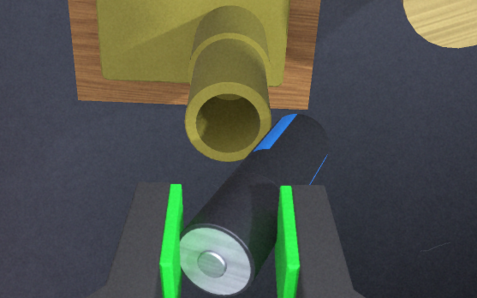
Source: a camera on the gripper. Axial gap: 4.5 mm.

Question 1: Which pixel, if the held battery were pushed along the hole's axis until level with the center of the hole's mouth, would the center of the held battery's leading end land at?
[297, 135]
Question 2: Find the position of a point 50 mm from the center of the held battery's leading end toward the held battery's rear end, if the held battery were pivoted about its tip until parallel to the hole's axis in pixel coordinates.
[319, 241]
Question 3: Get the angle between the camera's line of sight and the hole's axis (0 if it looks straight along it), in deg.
25°
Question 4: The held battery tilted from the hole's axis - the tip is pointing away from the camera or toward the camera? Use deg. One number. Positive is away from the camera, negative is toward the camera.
4
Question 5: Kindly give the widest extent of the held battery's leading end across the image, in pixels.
61 px
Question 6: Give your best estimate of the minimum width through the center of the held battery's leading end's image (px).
54 px
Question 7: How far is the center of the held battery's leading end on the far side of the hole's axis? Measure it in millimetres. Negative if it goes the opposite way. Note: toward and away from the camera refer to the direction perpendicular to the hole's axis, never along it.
6.3
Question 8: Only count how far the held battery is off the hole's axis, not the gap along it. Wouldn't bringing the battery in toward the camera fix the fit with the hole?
Yes
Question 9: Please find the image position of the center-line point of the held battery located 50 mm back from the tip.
[239, 226]
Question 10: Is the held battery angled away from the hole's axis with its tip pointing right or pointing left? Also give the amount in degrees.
Right, 21°
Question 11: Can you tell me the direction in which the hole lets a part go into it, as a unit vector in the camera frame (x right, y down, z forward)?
[0.01, -0.52, 0.85]
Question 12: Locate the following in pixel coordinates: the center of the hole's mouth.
[228, 124]
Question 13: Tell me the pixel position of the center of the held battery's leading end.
[299, 142]
